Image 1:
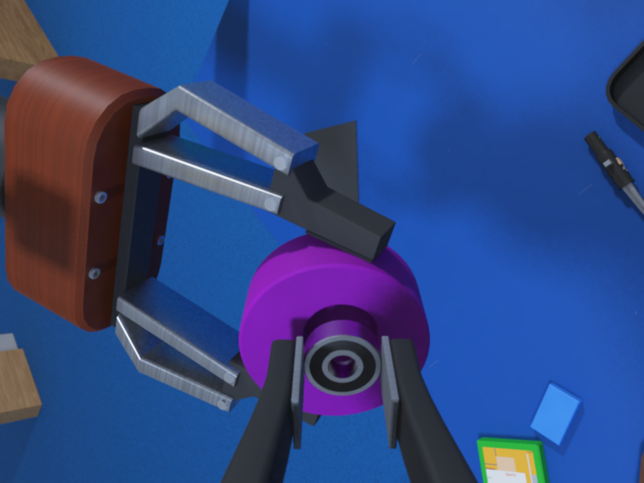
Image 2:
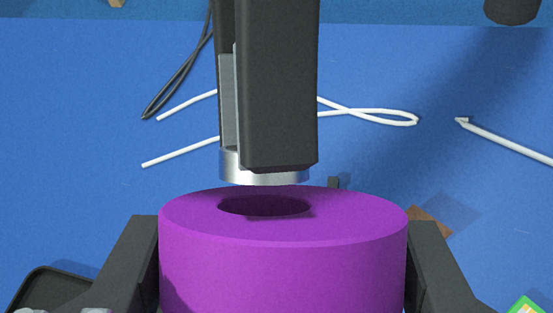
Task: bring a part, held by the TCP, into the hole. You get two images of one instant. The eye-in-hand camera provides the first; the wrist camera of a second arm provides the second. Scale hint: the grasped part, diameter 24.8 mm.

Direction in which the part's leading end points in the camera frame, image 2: [-0.02, 0.99, 0.12]
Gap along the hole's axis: 7.6 mm
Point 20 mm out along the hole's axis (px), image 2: [264, 132]
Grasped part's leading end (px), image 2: [264, 177]
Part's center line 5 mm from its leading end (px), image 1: [342, 360]
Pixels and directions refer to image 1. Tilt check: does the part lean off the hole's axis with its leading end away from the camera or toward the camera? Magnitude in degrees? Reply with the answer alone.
0.1° toward
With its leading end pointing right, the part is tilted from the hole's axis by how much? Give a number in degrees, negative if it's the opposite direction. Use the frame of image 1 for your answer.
0.0
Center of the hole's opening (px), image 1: [341, 336]
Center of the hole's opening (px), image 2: [263, 204]
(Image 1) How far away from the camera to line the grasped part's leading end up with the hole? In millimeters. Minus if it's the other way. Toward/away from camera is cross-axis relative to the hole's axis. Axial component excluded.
0.0
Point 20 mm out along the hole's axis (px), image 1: [342, 376]
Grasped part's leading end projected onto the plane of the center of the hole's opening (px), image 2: [263, 204]
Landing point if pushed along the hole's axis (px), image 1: [341, 336]
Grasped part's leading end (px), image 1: [341, 350]
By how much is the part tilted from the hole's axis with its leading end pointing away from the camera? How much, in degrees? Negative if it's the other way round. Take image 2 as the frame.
0.0
